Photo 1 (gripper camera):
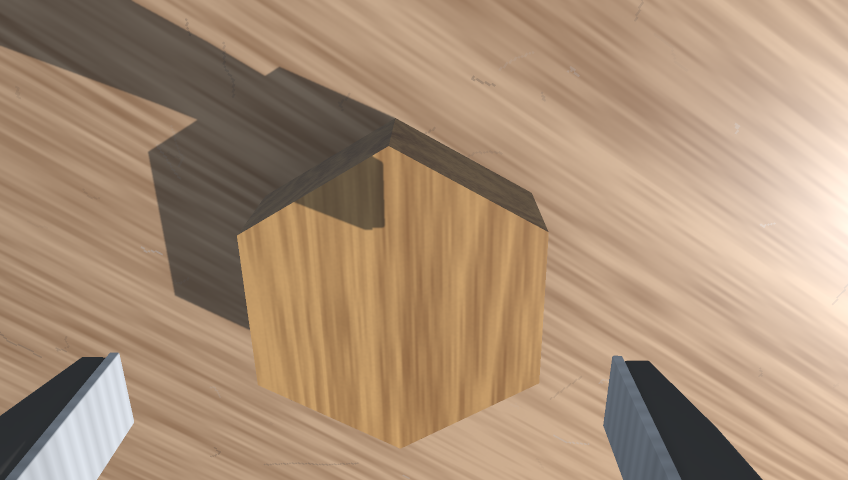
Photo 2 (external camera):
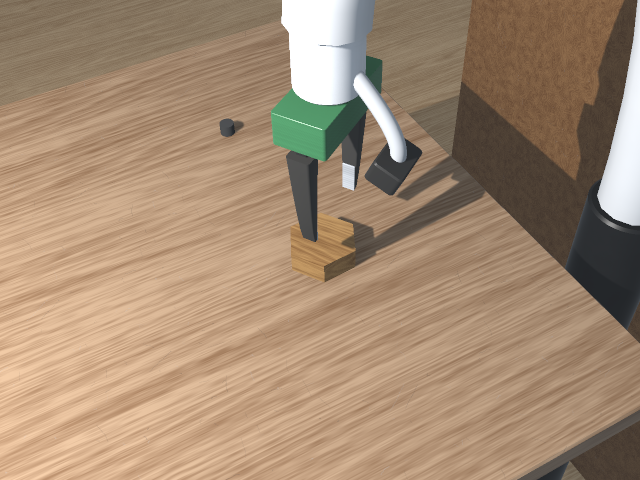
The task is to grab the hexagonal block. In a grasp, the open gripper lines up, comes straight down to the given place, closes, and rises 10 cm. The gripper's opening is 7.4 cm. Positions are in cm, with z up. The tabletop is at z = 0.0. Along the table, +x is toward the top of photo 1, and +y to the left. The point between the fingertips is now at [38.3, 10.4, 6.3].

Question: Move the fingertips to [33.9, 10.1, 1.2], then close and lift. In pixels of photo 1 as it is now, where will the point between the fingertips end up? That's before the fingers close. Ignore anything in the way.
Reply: [401, 411]

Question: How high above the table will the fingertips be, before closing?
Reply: 1.2 cm

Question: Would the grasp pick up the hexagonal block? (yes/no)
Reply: no

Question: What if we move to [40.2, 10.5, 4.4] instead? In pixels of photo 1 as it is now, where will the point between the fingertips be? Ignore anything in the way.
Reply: [365, 229]

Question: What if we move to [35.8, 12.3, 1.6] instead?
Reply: [307, 356]

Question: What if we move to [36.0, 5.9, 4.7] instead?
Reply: [612, 442]

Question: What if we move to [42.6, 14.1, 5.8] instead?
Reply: [89, 105]

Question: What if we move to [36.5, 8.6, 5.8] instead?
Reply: [472, 460]
